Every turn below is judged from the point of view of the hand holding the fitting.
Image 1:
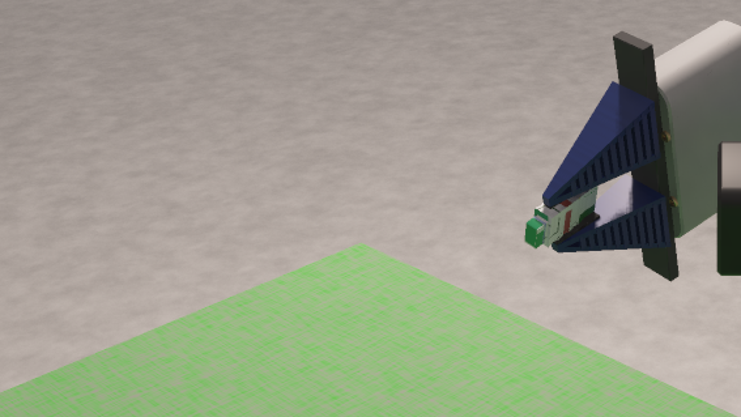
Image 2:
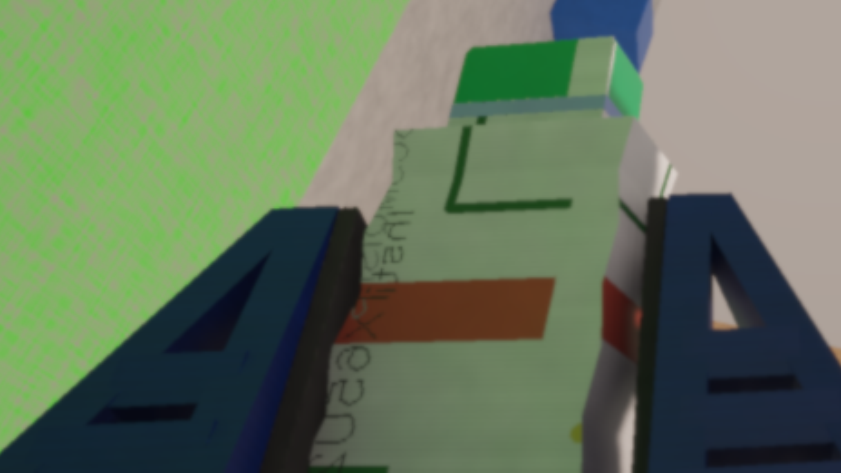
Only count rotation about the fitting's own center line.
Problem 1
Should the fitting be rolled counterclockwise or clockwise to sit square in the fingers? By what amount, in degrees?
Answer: 13° clockwise
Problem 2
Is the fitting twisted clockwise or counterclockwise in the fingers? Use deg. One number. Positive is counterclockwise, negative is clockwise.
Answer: +13
